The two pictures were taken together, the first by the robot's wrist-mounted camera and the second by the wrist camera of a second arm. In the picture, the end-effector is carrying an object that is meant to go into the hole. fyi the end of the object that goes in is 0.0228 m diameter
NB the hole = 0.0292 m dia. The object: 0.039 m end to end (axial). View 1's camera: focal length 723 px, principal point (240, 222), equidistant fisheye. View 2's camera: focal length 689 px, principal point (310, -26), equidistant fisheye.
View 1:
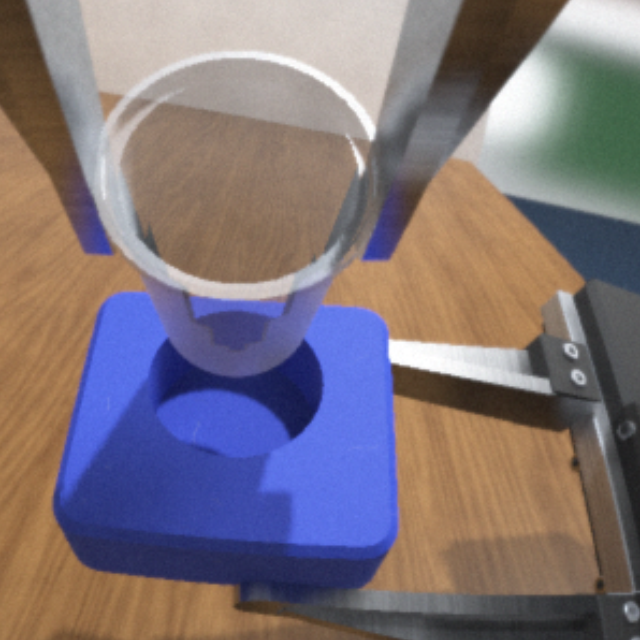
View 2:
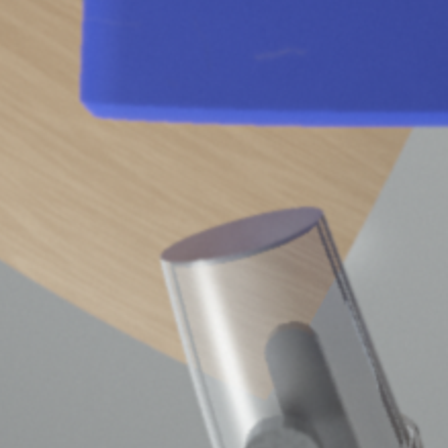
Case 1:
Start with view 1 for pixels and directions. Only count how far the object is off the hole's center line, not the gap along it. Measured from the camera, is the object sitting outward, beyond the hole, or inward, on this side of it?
Outward
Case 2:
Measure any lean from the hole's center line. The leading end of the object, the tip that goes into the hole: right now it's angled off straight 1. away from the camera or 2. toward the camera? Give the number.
1
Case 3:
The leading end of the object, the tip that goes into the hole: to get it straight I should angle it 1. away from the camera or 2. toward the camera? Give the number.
2
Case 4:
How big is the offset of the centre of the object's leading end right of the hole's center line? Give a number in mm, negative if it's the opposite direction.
-0.3
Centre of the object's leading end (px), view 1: (236, 303)
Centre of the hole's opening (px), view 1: (235, 379)
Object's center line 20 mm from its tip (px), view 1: (237, 243)
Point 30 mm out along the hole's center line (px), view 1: (239, 256)
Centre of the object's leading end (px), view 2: (241, 233)
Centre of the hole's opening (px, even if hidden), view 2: (261, 110)
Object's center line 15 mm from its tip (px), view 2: (273, 332)
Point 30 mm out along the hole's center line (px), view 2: (259, 324)
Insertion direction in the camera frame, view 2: [0.02, -0.99, 0.14]
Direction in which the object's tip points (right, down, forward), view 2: [-0.27, -0.95, 0.14]
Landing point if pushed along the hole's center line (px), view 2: (243, 109)
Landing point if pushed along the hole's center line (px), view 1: (234, 366)
